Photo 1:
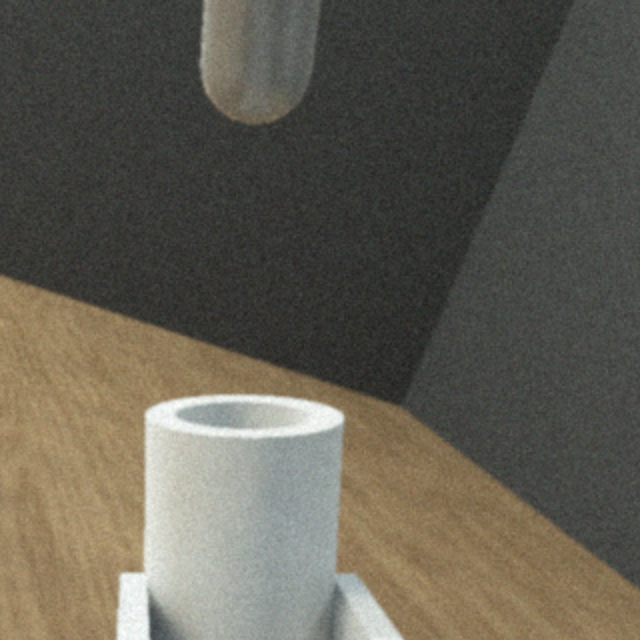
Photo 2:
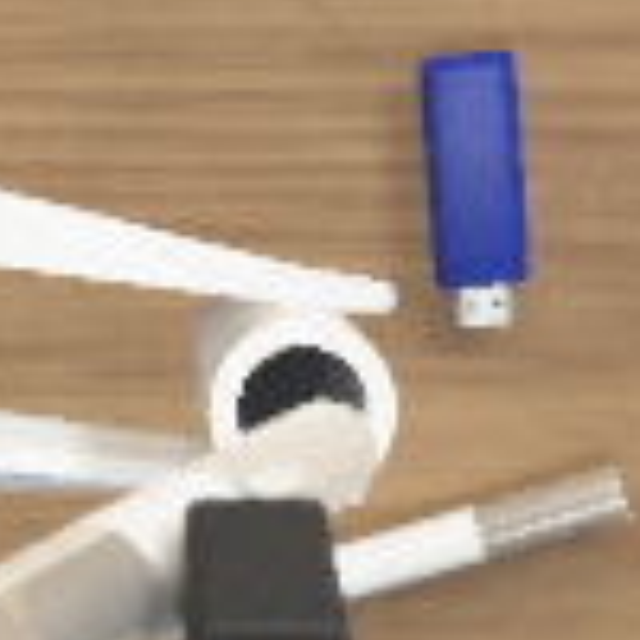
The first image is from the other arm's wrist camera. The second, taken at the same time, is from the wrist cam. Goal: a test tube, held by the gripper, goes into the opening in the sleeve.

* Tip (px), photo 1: (251, 120)
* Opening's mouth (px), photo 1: (243, 414)
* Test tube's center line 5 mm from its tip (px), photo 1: (257, 51)
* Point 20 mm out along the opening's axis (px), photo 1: (251, 156)
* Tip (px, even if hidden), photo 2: (334, 448)
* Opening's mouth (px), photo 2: (302, 411)
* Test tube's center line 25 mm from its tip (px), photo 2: (261, 493)
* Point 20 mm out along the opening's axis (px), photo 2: (322, 441)
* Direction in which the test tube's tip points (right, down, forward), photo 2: [0.29, -0.13, 0.95]
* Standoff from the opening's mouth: 23 mm
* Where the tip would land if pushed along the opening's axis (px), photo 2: (311, 412)
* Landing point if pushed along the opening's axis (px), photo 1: (243, 412)
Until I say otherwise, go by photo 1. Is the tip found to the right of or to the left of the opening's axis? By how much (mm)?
0 mm
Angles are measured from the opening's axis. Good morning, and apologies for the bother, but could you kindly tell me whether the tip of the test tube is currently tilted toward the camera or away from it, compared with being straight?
Away
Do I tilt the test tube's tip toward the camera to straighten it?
Yes.
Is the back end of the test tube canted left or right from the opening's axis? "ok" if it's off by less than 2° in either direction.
Right
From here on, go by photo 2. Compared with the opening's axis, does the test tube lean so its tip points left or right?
Right
